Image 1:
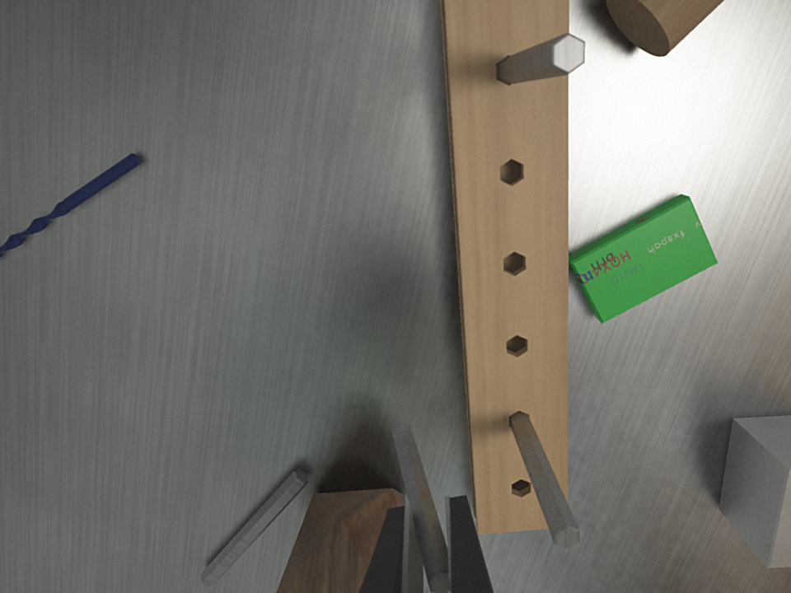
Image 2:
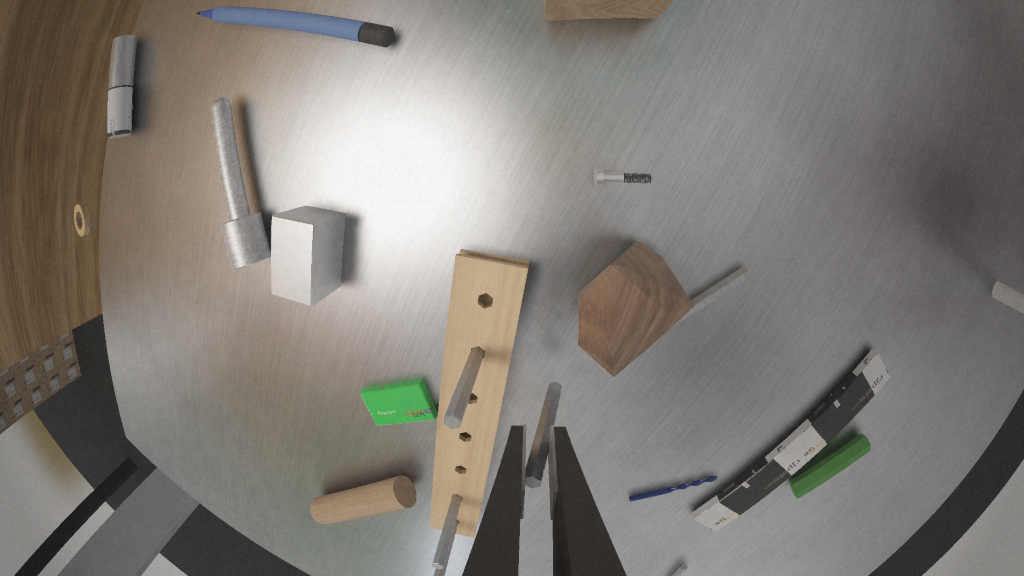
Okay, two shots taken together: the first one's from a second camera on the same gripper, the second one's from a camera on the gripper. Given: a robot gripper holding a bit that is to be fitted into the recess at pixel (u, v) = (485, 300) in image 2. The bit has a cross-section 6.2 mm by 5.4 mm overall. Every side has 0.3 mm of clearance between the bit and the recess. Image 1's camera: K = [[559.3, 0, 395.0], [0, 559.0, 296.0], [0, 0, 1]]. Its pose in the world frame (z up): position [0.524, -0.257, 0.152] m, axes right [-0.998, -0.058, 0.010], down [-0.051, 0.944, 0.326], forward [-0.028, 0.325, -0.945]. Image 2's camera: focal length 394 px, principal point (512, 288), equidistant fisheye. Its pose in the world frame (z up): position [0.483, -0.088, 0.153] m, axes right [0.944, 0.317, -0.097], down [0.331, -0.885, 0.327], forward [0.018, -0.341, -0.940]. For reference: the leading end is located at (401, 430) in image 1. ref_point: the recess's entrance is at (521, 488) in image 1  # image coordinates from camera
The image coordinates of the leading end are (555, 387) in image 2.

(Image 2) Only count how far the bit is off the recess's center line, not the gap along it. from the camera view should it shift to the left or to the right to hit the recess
to the left
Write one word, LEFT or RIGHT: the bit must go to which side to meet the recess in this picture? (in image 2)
LEFT
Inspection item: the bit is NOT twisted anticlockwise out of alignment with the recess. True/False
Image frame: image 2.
False
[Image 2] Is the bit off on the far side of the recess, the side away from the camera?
Yes
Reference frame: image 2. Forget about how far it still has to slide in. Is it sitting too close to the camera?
No
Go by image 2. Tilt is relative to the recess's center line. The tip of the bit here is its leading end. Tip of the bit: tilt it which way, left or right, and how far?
7.1° to the left
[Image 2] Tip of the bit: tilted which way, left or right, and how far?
7.1° to the right
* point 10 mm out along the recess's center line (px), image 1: (528, 510)
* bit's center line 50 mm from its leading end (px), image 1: (438, 566)
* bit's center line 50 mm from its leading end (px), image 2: (534, 473)
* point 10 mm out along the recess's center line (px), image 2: (481, 310)
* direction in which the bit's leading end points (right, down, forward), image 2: [0.22, -0.31, 0.93]
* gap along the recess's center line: 7.0 mm
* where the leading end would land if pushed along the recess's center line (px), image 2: (555, 378)
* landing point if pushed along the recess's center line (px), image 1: (401, 416)
